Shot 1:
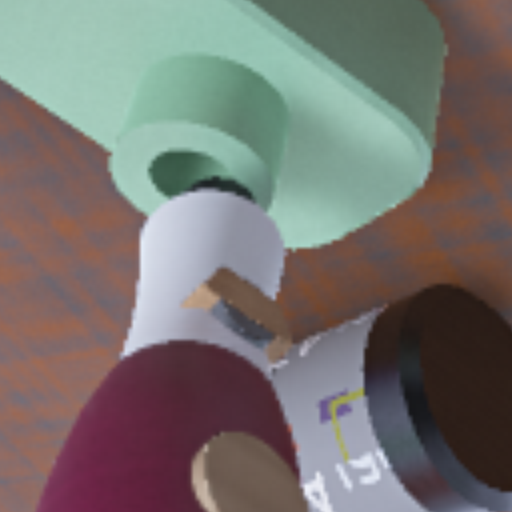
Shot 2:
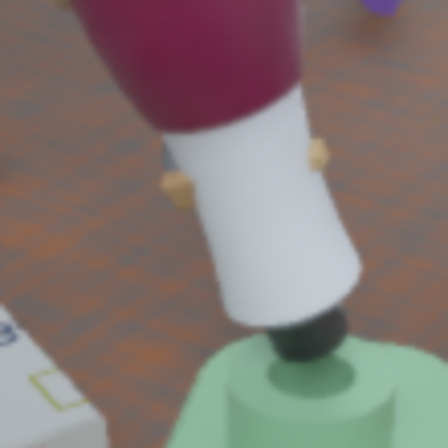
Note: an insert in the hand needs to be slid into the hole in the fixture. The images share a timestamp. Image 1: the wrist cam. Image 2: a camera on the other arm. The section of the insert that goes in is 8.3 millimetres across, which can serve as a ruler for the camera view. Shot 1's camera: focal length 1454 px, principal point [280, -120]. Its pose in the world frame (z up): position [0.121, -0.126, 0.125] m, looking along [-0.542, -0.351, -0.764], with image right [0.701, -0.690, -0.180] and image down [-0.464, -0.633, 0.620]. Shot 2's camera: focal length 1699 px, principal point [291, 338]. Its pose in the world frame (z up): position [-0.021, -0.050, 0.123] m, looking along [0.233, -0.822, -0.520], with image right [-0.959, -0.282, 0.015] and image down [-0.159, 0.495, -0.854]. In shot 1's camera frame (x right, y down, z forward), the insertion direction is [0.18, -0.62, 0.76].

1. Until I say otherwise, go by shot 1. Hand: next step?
Tilt the insert's tail end 4° to the left and 17° away from the viewer, pivoting on its leading end. Move the insert 0.4 cm to the left and 0.1 cm toward the viewer. Then push it straight in.
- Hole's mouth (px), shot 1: [191, 179]
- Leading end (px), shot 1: [218, 208]
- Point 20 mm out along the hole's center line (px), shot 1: [143, 344]
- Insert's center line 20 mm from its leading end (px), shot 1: [199, 339]
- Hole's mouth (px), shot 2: [311, 374]
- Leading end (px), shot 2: [311, 340]
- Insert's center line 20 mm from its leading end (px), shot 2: [253, 176]
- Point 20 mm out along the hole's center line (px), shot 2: [316, 200]
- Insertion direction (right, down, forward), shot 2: [-0.02, 0.85, 0.52]
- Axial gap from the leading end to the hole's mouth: 0.2 cm
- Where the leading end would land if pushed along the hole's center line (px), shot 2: [311, 355]
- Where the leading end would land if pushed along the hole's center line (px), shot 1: [222, 194]
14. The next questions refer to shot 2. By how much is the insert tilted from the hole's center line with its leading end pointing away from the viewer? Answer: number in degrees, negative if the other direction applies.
+2
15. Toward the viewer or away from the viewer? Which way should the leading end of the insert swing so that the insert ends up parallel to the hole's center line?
Toward
